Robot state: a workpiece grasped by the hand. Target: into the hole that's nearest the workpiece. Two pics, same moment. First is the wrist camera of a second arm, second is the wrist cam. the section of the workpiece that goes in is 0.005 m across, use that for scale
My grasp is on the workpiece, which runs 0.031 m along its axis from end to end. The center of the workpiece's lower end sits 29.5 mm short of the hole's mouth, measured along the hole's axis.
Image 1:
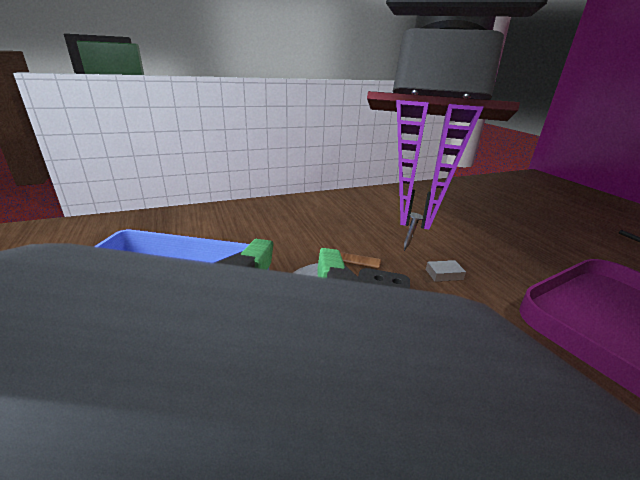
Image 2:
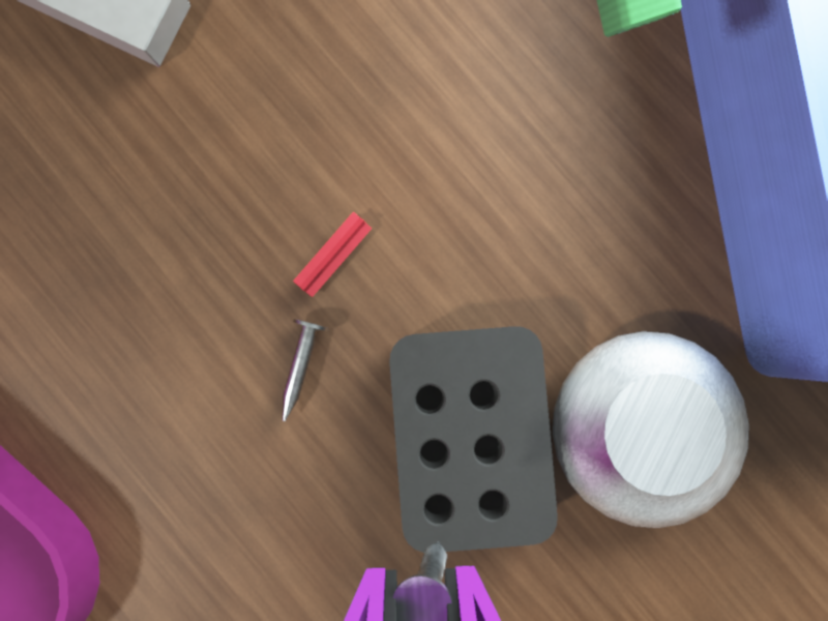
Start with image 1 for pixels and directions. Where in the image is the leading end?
[404, 250]
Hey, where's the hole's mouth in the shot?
[397, 280]
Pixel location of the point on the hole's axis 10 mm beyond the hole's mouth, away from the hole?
[399, 270]
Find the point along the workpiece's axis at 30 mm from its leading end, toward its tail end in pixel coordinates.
[416, 216]
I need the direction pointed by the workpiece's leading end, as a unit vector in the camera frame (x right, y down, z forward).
[-0.19, 0.87, 0.45]
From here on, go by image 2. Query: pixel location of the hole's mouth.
[438, 509]
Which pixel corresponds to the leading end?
[438, 543]
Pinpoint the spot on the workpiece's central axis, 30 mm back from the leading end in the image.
[422, 605]
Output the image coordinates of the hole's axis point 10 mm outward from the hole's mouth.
[439, 519]
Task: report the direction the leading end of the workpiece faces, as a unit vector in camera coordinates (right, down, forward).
[0.14, -0.02, 0.99]
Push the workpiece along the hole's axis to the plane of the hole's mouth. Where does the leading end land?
[434, 509]
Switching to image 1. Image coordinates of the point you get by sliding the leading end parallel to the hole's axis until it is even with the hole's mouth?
[398, 281]
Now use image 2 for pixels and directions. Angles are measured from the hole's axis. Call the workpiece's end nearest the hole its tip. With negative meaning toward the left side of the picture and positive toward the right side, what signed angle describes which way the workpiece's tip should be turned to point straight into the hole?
-8°
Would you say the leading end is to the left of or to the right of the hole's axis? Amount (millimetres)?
Left, 1.0 mm
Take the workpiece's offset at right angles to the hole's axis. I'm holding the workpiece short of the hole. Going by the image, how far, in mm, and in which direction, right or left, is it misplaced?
1.0 mm, left
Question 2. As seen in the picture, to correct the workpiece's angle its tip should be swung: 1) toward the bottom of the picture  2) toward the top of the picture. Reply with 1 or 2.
1
